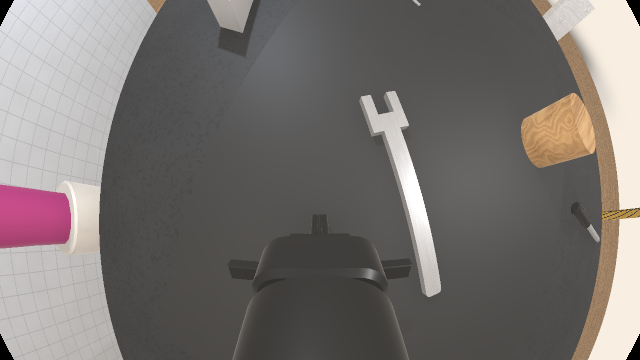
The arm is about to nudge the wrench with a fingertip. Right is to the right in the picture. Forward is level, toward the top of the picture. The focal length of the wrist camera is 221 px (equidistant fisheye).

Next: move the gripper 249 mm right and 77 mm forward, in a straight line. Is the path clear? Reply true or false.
false
